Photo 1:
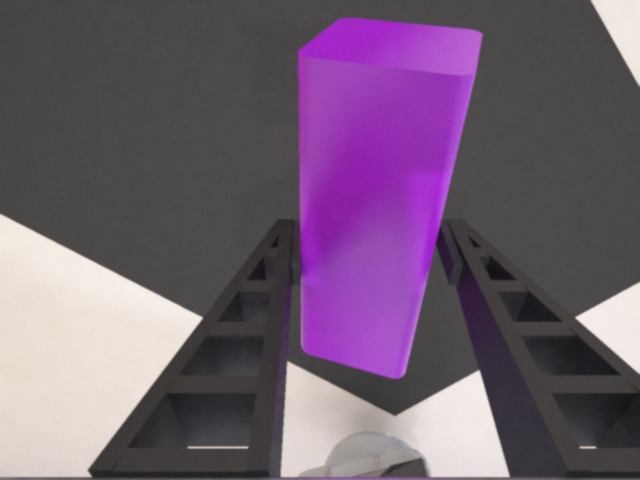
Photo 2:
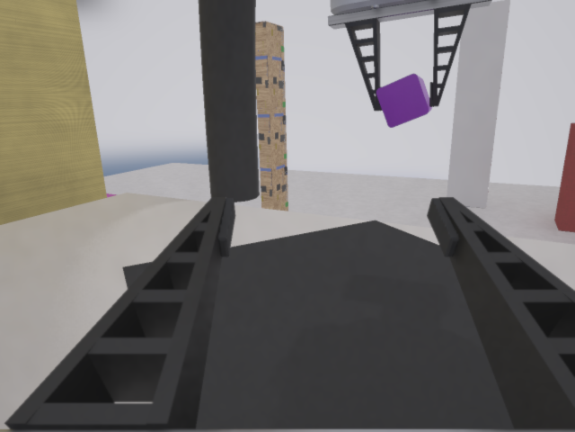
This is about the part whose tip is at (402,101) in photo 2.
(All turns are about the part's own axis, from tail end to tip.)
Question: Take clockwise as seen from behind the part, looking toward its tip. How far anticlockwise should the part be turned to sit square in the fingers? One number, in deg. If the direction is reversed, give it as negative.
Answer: 18
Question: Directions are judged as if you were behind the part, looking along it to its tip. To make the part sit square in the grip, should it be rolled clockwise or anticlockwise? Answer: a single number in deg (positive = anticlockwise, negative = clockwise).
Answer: 18
